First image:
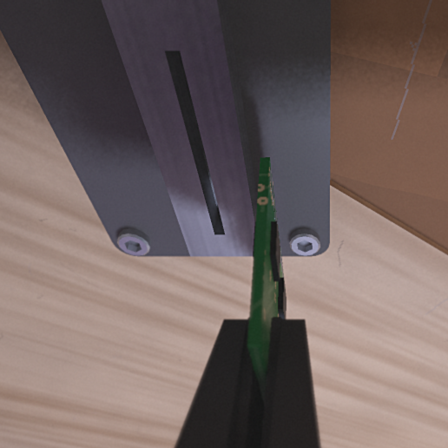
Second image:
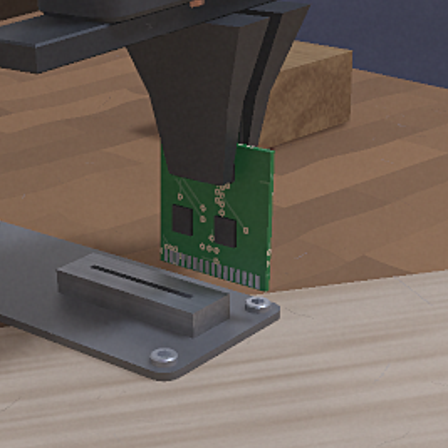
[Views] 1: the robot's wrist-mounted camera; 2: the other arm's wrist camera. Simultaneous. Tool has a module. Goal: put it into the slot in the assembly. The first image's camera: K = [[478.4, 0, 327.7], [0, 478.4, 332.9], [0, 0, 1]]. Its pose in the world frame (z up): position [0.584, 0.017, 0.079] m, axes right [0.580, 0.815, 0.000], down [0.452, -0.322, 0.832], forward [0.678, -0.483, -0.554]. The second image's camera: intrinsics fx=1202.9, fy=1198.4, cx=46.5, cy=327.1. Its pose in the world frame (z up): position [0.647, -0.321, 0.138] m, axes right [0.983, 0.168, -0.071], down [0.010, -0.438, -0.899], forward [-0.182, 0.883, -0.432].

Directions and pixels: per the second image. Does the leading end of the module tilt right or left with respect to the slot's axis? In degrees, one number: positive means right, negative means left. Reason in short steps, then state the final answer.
Leading end at [212, 275]
20 mm back along its center line: [214, 202]
If it were straight, that would be at [212, 203]
The difference has a component of 2.3 px right
At about 3.96 px/mm, that's 2.3 / 3.96 = 0.6 mm
Its back end leans asin(0.6 / 20) = 2° that way, so its leading end points left
Final answer: -2
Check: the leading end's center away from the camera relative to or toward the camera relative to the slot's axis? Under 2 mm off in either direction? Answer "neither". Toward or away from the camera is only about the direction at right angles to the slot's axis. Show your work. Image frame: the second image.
The second image: leading end at [212, 275], slot at [140, 281]
The first image: leading end at [274, 232], slot at [200, 159]
Let g be the gap along the axis, d the offset away from the second image's camera, and s the offset to the right in the second image
s ≈ 19.1 mm
In the second image it looks 0.7 mm out along the axis: 0.92 g + 0.4 d - 0.01 s = 0.7
In the first image it looks 8.7 mm out along the axis: 0.62 g - 0.7 d + 0.35 s = 8.7
Solving: g = 1.6 mm, d = -1.5 mm
Final answer: neither
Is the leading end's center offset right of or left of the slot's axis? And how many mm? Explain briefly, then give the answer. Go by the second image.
Leading end at [212, 275], slot at [140, 281]
Gap along the axis ≈ 1.6 mm
Pushed straight in, it lands at [212, 281]
Its miss has a component of 72.9 px right
Scale that way ≈ 3.81 px/mm
Offset = 72.9 / 3.81 = 19.1 mm
Final answer: 19.1 mm right
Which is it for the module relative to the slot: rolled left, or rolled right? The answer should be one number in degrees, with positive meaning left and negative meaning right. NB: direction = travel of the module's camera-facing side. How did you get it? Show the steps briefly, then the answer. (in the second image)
Across its leading end, its midline runs from [162, 260] to [267, 291]
Matched to the slot, that would run from [162, 260] to [267, 291]
So it's rolled about 0°
Final answer: 0
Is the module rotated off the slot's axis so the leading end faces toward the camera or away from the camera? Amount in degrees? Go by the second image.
1° toward
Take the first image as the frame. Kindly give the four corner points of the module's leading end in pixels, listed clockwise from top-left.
[260, 156], [270, 156], [285, 288], [278, 288]
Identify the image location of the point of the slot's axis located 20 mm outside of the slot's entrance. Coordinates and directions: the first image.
[180, 245]
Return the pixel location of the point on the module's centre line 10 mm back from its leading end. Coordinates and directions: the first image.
[273, 272]
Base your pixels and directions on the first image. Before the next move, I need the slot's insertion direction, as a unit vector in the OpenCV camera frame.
[0.00, -0.83, 0.55]
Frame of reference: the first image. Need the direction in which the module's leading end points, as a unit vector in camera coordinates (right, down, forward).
[-0.04, -0.84, 0.55]
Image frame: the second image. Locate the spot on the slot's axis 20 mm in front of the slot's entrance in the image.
[137, 210]
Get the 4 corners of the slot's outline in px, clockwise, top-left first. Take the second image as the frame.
[89, 267], [94, 264], [194, 296], [189, 298]
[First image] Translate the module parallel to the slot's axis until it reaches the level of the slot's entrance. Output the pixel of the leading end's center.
[275, 226]
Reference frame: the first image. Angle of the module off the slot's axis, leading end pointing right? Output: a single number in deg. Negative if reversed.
-2
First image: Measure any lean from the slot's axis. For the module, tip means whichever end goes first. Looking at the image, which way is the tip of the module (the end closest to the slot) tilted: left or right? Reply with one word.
left
